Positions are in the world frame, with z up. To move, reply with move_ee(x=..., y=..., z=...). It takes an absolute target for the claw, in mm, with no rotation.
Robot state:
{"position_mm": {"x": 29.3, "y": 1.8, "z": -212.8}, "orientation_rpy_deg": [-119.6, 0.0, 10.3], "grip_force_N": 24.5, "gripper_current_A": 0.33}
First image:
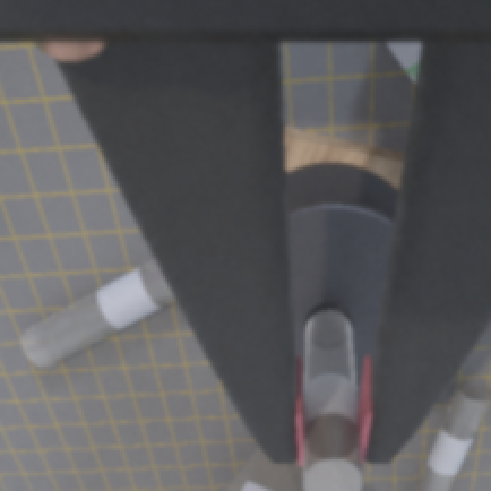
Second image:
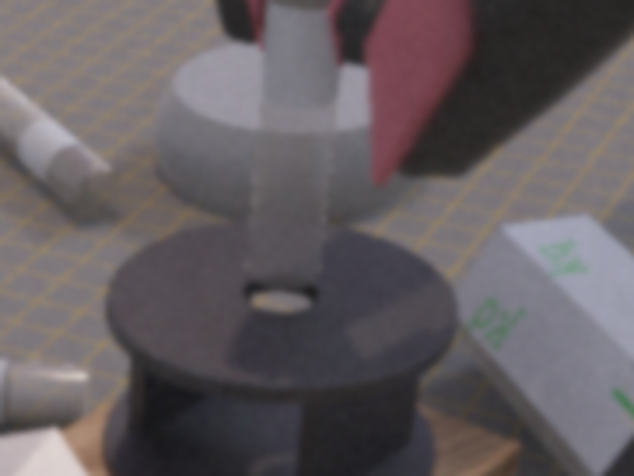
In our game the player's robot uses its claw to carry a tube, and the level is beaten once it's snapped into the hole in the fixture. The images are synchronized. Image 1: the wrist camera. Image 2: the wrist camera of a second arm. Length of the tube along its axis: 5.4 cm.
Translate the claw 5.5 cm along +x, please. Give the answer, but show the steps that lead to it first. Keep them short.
Now at {"x": 29.3, "y": 1.8, "z": -212.8}
Move by {"x": 55.0, "y": 0.0, "z": 0.0}
x: 29.3 + 55.0 = 84.3
y: 1.8 + 0.0 = 1.8
z: -212.8 + 0.0 = -212.8
So: move_ee(x=84.3, y=1.8, z=-212.8)

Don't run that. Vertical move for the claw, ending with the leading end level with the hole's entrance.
move_ee(x=29.3, y=1.8, z=-215.7)
